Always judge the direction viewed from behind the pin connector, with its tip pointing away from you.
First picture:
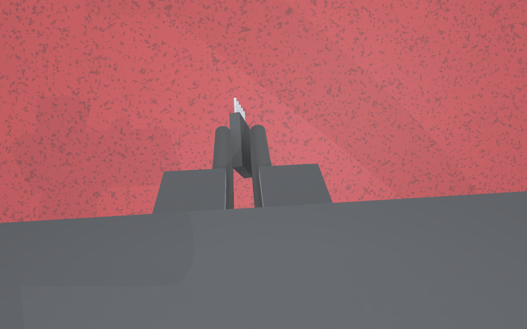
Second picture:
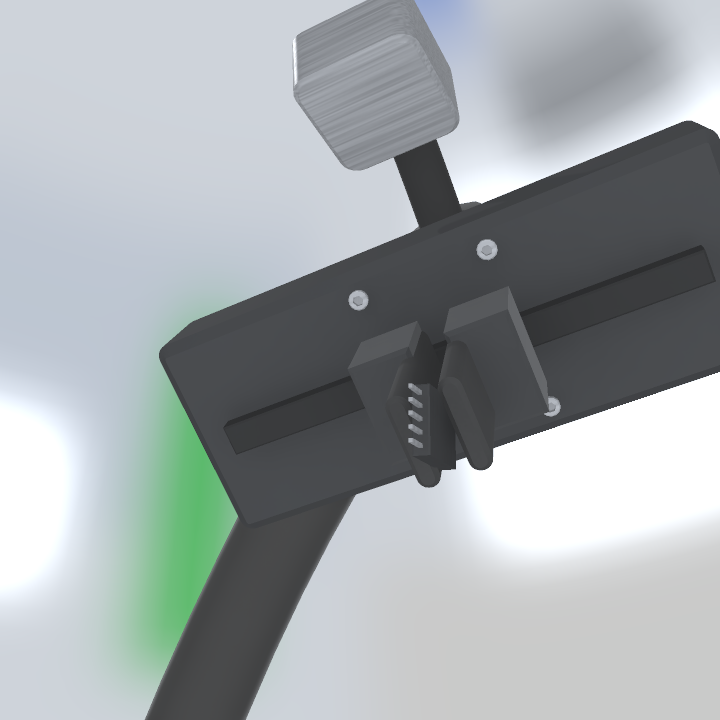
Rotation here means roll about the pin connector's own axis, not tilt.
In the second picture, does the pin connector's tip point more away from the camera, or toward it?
toward

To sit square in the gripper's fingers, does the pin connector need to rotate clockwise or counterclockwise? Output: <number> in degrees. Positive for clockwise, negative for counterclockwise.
15

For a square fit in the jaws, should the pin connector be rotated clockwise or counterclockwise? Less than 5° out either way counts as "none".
clockwise
